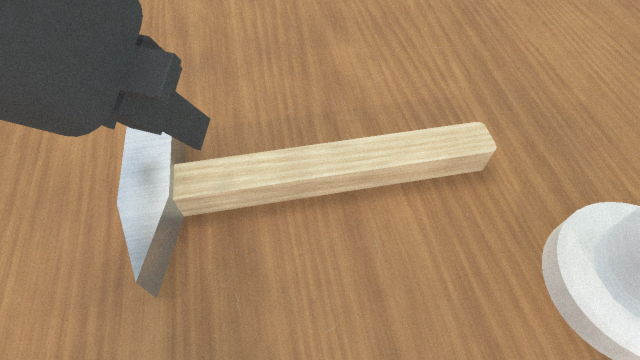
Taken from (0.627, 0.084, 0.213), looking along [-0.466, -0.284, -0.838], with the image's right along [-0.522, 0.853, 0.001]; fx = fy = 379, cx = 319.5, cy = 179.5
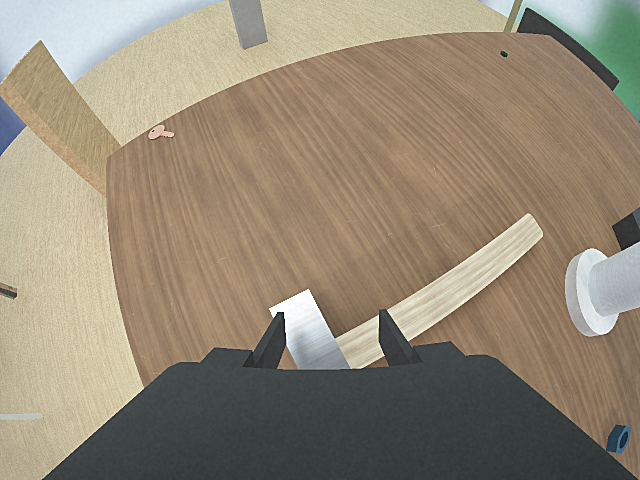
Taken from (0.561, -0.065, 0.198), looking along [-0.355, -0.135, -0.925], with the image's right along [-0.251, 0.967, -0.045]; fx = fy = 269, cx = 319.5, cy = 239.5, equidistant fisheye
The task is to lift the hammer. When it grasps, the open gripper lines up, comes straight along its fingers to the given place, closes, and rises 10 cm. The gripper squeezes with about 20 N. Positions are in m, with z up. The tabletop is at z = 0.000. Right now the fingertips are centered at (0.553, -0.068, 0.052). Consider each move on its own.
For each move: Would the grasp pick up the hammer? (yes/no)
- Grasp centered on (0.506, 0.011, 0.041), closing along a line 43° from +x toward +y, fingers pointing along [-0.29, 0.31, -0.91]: no
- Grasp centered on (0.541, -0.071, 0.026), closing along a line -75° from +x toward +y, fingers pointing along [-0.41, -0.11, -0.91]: no
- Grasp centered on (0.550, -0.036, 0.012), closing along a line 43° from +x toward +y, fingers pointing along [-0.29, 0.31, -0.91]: yes
